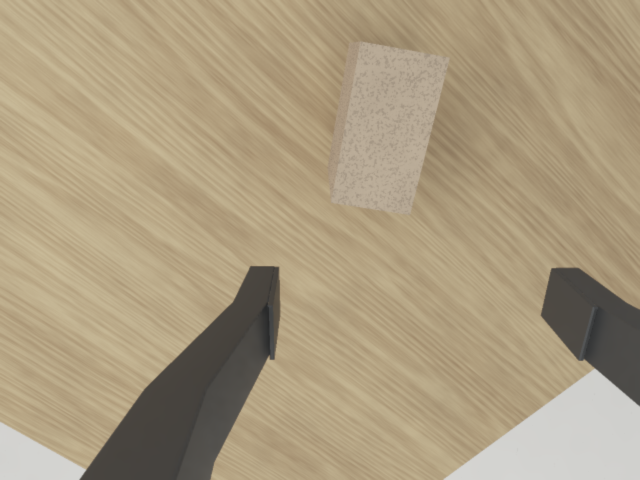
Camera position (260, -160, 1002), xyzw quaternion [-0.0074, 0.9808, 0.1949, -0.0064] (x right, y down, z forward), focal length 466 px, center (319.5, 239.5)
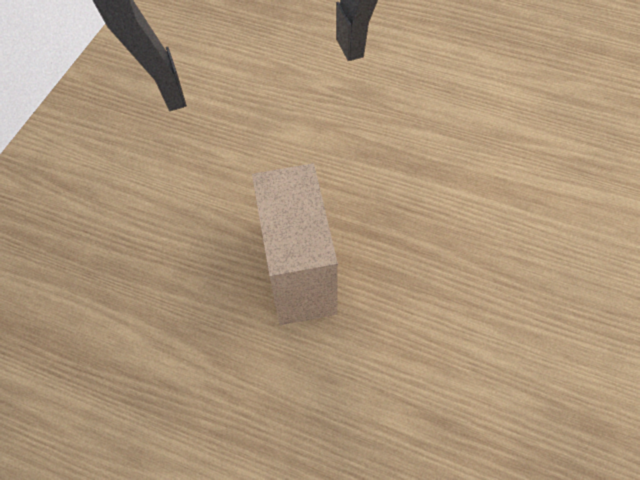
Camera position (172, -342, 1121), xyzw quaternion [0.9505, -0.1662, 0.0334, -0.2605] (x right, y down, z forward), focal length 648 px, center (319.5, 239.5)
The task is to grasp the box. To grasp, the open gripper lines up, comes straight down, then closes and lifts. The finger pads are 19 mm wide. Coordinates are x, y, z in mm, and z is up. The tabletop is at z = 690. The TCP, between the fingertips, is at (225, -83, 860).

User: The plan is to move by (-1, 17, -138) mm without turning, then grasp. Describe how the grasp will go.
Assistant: The fingers miss it, and close on air.
